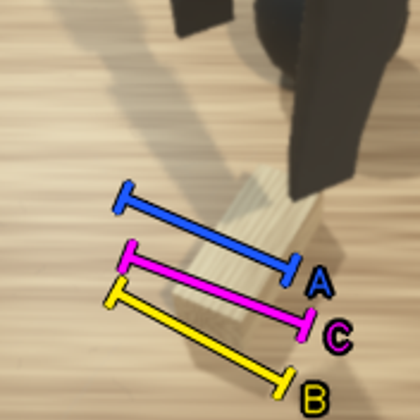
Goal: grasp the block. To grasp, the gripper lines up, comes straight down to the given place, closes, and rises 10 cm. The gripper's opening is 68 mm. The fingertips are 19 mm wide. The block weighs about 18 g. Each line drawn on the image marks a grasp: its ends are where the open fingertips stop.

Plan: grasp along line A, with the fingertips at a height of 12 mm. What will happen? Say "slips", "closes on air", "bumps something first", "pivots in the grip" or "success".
success
